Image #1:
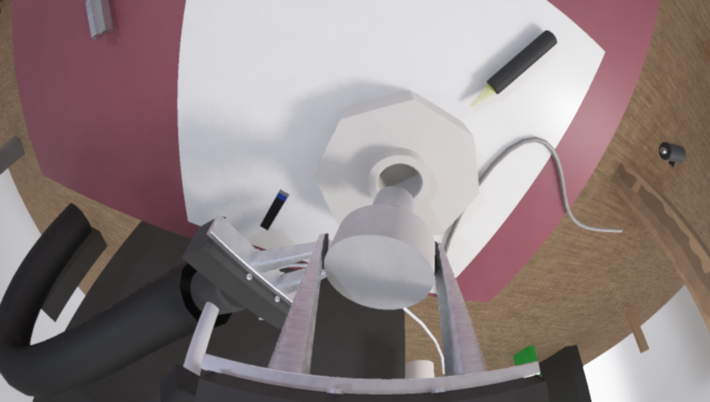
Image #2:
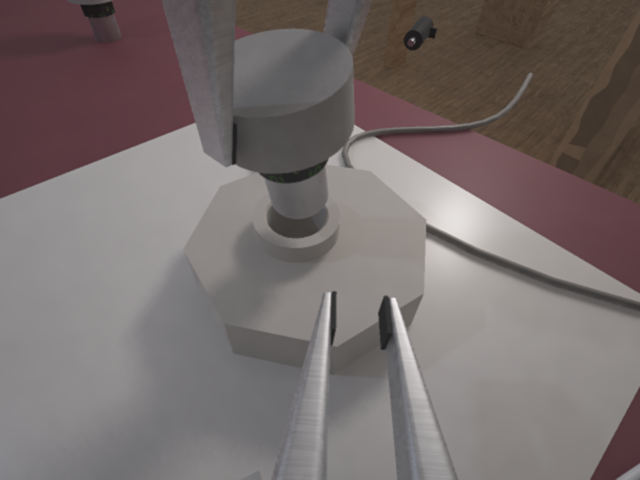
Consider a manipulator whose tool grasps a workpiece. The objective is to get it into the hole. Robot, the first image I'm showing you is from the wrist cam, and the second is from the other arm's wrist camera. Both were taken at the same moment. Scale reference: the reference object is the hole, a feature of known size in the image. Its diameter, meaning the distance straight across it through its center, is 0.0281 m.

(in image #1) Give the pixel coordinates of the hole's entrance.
(399, 183)

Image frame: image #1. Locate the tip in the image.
(394, 203)

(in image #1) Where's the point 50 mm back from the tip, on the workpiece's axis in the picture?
(380, 263)

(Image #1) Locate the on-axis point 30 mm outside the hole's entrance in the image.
(401, 213)

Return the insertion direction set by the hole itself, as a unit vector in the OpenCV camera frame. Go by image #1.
[0.09, -0.60, 0.80]

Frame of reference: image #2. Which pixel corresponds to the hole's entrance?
(296, 214)

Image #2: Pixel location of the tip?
(300, 197)

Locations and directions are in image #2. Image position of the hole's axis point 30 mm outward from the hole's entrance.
(295, 161)

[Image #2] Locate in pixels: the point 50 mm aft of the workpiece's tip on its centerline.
(278, 93)

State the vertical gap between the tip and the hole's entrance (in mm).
15.0 mm

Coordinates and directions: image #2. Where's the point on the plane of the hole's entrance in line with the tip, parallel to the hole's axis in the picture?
(300, 222)

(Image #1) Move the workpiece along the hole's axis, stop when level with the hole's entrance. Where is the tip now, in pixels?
(393, 189)

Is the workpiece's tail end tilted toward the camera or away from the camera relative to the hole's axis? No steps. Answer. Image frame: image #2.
Toward

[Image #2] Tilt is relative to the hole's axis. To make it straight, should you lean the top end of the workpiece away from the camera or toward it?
away

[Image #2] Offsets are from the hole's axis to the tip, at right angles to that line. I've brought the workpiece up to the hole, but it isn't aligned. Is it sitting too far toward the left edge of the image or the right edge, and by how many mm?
The right edge, 1.8 mm

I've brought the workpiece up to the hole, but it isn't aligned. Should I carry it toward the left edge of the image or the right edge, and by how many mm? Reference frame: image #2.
The left edge, 1.8 mm

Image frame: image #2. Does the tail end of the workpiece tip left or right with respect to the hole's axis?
Left

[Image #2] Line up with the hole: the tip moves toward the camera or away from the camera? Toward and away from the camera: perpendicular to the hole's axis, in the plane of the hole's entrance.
Away

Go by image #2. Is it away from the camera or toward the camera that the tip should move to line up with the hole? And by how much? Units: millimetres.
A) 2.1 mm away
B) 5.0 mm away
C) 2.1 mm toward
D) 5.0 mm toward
B

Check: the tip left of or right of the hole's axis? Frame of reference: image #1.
Left

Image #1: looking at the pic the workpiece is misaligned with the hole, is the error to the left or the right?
to the left
